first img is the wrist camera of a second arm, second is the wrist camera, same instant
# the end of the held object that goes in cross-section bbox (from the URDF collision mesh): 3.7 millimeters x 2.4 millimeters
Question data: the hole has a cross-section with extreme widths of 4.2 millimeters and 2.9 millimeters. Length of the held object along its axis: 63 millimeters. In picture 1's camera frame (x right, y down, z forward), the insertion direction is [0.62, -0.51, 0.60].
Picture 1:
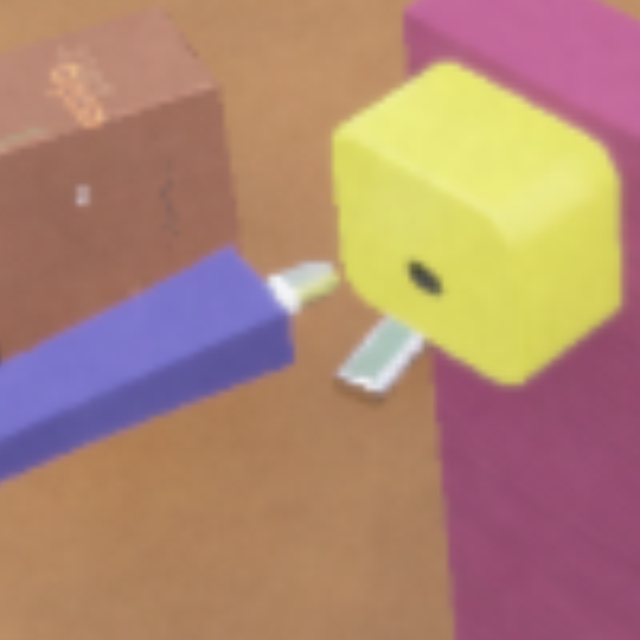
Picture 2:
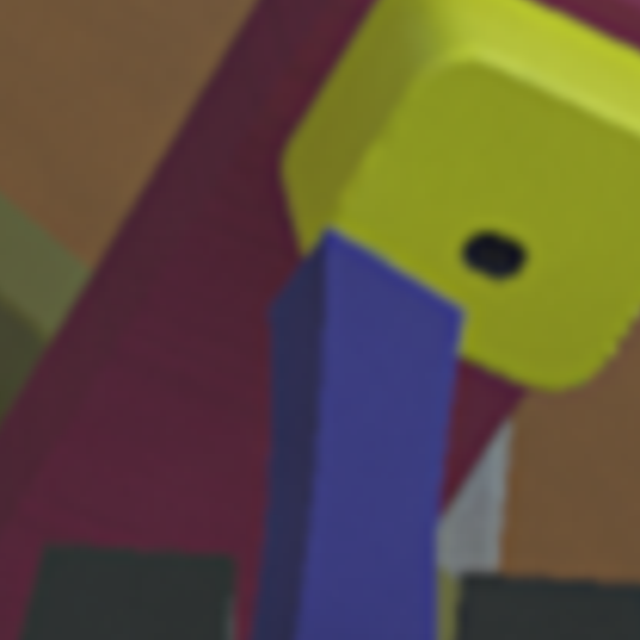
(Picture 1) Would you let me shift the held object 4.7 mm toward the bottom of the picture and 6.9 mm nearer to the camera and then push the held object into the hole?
No. Swing the held object's rear end 9 degrees toward the bottom of the picture and 8 degrees nearer to the camera, pivoting on its tip. Roll it 3 degrees anticlockwise, as seen from its rear end. Then make that move, and slide it straight in.
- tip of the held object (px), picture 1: (331, 273)
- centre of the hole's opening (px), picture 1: (424, 278)
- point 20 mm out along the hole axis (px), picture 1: (243, 405)
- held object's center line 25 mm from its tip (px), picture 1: (60, 396)
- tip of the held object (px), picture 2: (370, 258)
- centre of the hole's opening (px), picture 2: (494, 255)
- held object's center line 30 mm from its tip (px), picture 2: (352, 520)
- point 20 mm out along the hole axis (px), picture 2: (564, 445)
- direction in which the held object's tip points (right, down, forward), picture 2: [0.00, -0.34, 0.94]
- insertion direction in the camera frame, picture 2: [-0.18, -0.44, 0.88]
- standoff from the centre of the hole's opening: 3.0 mm
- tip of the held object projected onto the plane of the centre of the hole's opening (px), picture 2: (363, 232)
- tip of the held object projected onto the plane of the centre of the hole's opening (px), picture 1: (356, 256)

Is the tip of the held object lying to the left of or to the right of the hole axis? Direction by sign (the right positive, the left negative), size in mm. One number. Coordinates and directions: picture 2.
-7.1

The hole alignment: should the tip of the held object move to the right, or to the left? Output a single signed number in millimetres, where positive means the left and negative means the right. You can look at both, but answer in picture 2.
-7.1
